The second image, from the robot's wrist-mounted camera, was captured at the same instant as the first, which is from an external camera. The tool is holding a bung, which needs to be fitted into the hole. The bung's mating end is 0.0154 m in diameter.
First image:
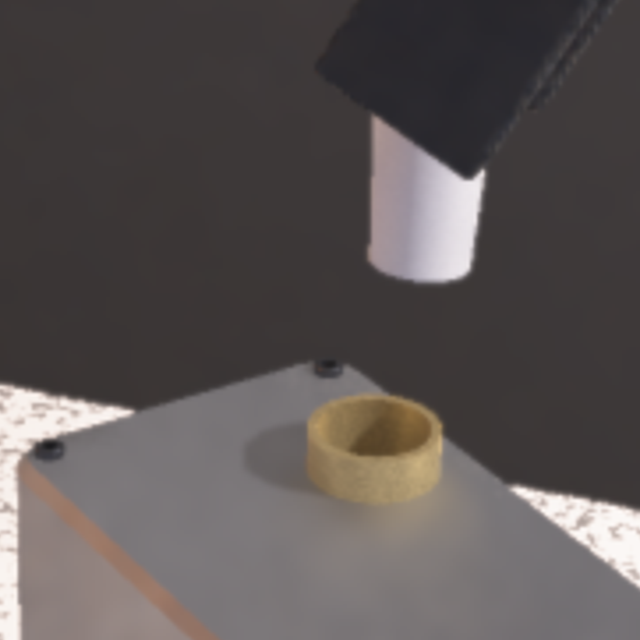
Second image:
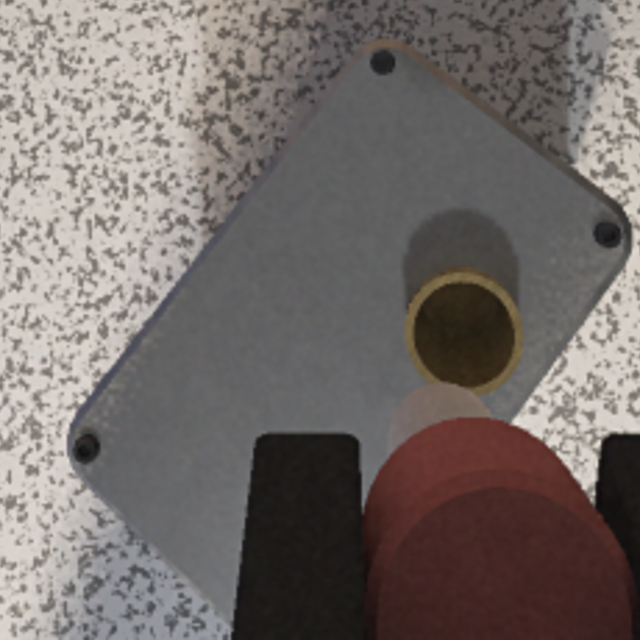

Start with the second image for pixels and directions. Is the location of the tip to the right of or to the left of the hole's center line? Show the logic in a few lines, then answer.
Tip at (442, 439), hole at (463, 334)
Gap along the axis ≈ 28.3 mm
Pushed straight in, it lands at (442, 379)
Its miss has a component of 22.1 px left
Scale that way ≈ 6.49 px/mm
Offset = 22.1 / 6.49 = 3.4 mm
Answer: Left
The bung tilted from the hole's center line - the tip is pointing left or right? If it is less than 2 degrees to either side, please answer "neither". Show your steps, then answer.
Tip at (442, 439)
30 mm back along its center line: (482, 559)
If it were straight, that would be at (442, 552)
The difference has a component of 40.0 px right
At about 11.47 px/mm, that's 40.0 / 11.47 = 3.5 mm
Its tail end leans asin(3.5 / 30) = 7° that way, so its tip points left
Answer: Left
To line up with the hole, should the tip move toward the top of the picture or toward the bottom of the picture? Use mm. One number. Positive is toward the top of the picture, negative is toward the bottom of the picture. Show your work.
Tip at (442, 439), hole at (463, 334)
Gap along the axis ≈ 28.3 mm
Pushed straight in, it lands at (442, 379)
Its miss has a component of 45.8 px toward the bottom of the picture
Scale that way ≈ 6.83 px/mm
Offset = 45.8 / 6.83 = 6.7 mm
Answer: 6.7
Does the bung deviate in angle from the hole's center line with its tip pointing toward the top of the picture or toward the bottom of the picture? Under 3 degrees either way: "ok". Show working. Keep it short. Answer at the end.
Tip at (442, 439)
30 mm back along its center line: (482, 559)
If it were straight, that would be at (442, 552)
The difference has a component of 6.5 px toward the bottom of the picture
At about 12.52 px/mm, that's 6.5 / 12.52 = 0.5 mm
Its tail end leans asin(0.5 / 30) = 1° that way, so its tip points toward the top of the picture
Answer: ok
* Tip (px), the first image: (419, 262)
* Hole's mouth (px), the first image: (374, 427)
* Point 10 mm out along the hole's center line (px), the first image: (376, 363)
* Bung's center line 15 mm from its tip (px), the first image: (429, 156)
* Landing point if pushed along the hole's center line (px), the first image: (413, 448)
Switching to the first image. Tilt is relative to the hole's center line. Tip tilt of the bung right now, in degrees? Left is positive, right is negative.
+3°
